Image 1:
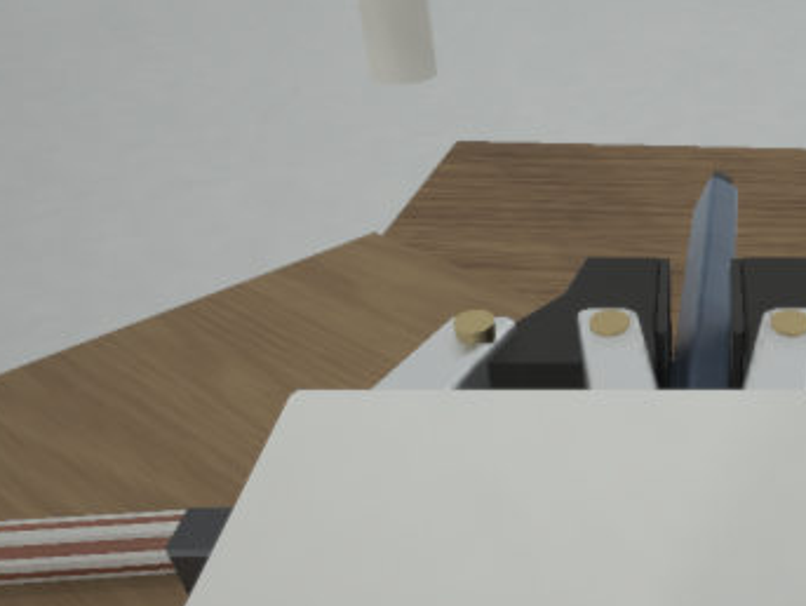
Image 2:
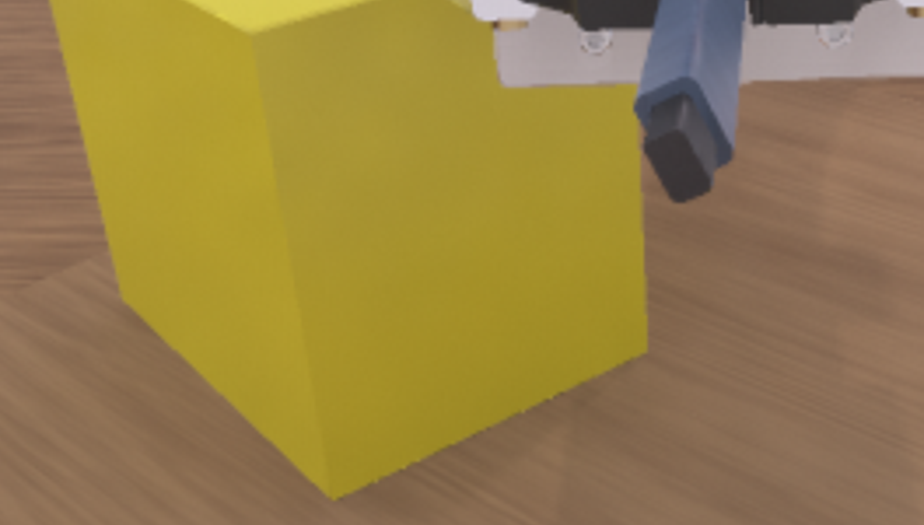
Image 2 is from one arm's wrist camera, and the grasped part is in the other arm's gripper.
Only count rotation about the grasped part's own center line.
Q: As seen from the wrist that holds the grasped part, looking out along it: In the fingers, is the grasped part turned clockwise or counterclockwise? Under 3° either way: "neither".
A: clockwise

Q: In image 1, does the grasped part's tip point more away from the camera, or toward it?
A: away
